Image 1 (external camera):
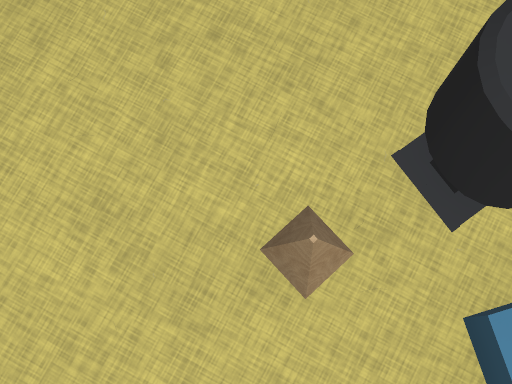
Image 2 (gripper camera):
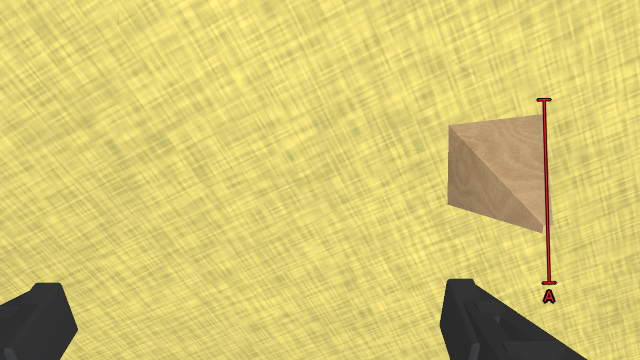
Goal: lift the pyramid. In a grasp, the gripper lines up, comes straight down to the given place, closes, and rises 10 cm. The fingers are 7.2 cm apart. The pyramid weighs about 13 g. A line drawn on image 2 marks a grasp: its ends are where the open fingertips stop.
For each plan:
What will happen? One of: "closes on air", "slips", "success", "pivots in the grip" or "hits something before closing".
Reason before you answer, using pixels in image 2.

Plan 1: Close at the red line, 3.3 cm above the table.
Open fingertips: (544, 99) and (549, 282)
Way in: clear.
The fingers overlap it by 1.3 cm from their tips.
Width at the pads: 1.2 cm
Once gripped, the pads press on it about 20° from head-on.
Weight: about 13 g
Center of mass: (505, 176), 0.4 cm horizontally from the middle of where it's gripped
The pads can hold that.
Answer: success
